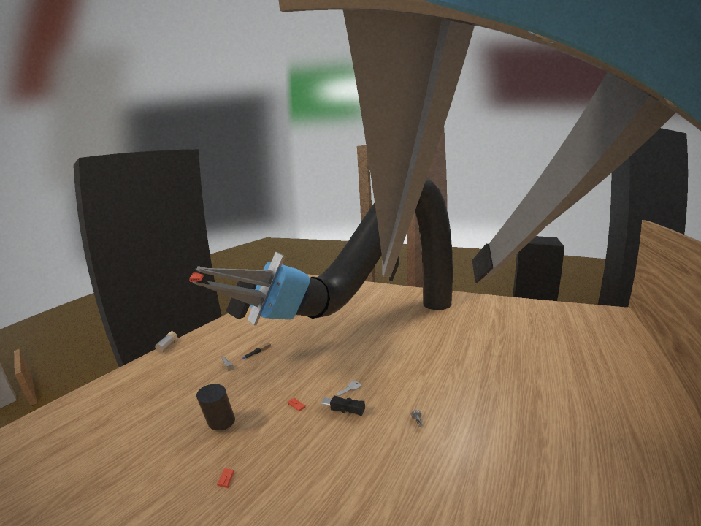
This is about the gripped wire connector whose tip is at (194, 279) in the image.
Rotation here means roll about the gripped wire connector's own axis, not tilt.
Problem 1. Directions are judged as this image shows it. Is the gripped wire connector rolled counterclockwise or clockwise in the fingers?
Counterclockwise
